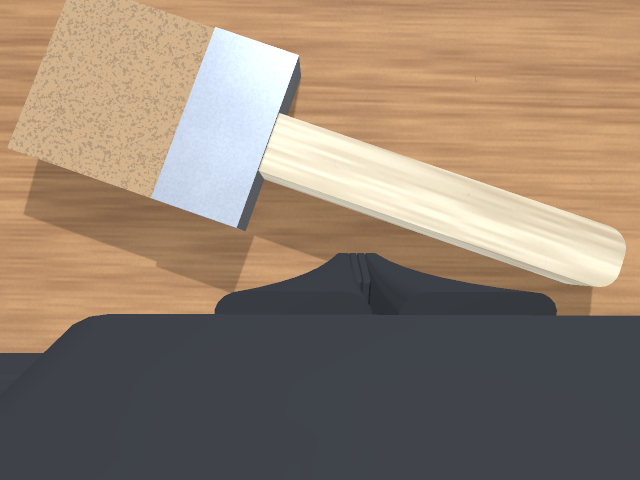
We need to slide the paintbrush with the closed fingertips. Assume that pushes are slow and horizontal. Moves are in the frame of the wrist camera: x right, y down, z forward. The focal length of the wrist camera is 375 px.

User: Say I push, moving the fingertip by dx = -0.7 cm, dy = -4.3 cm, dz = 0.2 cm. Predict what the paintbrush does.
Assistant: It slides, and turns counterclockwise by about 20° (seen from above).

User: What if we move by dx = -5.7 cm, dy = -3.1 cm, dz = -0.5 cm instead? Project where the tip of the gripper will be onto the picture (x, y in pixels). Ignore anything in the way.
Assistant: (153, 169)

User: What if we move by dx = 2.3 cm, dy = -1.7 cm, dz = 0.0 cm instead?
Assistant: (432, 219)
